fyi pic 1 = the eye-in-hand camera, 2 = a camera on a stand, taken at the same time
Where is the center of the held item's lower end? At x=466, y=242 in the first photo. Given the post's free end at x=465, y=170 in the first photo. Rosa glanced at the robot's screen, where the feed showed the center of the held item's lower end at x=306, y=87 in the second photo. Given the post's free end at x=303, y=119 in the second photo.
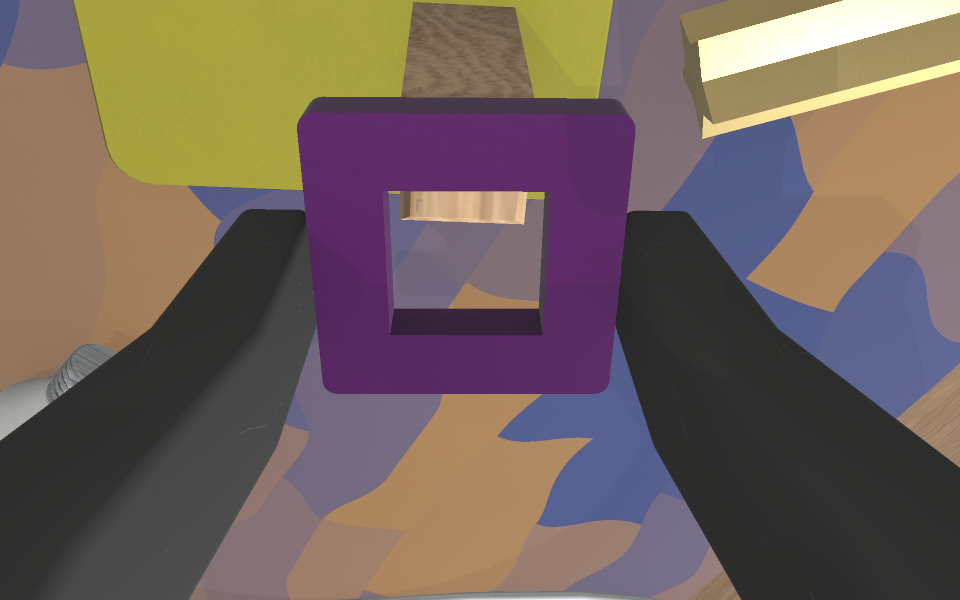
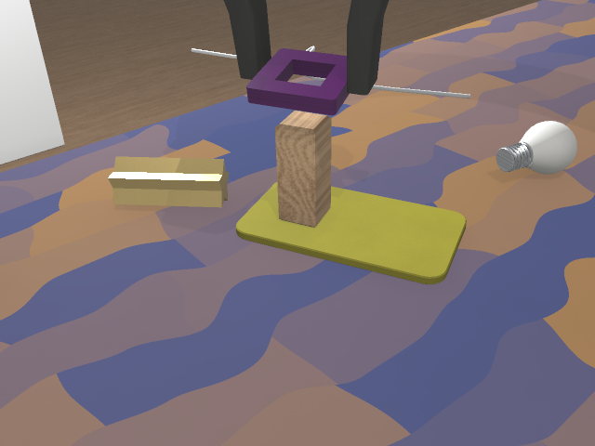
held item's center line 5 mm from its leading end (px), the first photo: x=466, y=258
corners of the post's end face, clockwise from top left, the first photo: x=411, y=117, x=525, y=122, x=515, y=220, x=410, y=216
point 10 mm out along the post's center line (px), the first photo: x=466, y=204
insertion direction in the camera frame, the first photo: [-0.03, -0.59, 0.81]
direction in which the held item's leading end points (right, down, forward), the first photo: [-0.01, -0.48, 0.88]
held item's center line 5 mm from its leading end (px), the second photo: x=306, y=77
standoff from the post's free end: 1.4 cm
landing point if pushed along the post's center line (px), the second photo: x=306, y=116
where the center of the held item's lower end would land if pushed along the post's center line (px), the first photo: x=465, y=194

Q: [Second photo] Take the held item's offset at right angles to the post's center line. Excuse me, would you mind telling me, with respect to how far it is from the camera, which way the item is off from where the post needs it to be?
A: Too far from the camera

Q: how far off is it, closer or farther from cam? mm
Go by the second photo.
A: farther, 4 mm

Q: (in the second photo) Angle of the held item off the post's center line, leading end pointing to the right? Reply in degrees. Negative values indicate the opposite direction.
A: +2

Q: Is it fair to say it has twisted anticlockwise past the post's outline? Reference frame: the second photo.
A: Yes

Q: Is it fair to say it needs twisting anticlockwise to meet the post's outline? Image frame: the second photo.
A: No

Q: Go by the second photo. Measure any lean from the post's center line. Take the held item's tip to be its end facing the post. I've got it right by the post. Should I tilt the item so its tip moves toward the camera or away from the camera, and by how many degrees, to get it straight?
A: Tip toward the camera, 7°

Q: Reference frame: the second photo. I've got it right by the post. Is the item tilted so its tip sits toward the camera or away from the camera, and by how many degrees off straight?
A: Tip away from the camera, 7°

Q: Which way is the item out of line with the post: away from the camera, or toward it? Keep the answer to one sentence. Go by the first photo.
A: It is out of line away from the camera.
